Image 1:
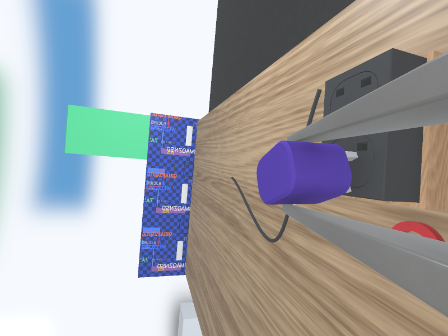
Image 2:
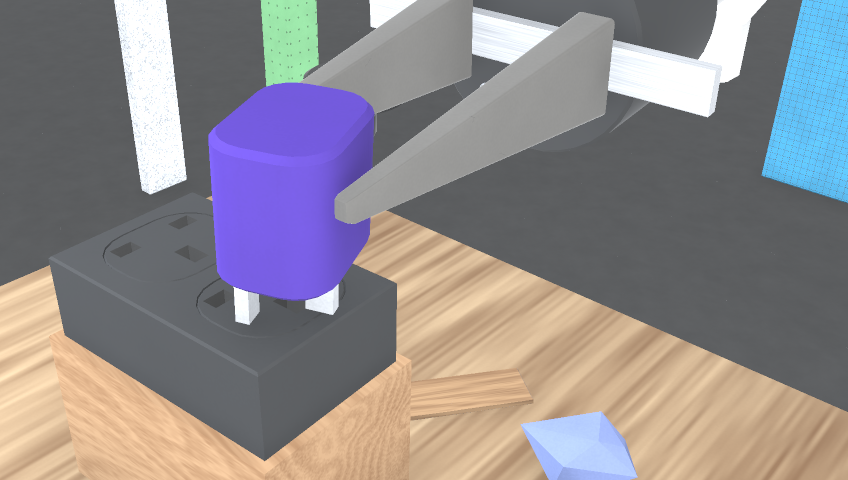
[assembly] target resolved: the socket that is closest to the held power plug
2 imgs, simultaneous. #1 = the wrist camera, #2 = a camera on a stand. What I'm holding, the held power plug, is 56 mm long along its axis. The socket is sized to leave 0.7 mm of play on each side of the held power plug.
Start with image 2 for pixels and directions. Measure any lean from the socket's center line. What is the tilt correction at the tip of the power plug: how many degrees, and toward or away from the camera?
2° toward the camera

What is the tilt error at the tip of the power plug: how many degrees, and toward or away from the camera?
2° away from the camera

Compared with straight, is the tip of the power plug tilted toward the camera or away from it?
The tip is tilted 2° away from the camera.

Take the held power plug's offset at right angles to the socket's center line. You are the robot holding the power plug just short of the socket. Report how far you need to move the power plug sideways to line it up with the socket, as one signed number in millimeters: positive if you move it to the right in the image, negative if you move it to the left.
-7 mm

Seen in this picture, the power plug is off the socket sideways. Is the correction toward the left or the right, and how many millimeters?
Toward the left, 7 mm

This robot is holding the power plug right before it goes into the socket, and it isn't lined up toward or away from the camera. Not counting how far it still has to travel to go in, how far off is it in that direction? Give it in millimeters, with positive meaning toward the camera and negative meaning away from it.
+7 mm

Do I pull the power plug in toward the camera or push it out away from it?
Push it out away from the camera, 7 mm.

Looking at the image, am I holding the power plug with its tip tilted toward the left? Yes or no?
Yes

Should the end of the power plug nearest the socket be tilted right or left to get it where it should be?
right

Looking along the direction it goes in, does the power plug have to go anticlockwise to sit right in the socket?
No

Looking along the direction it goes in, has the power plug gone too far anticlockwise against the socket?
Yes

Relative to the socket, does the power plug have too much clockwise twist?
No.
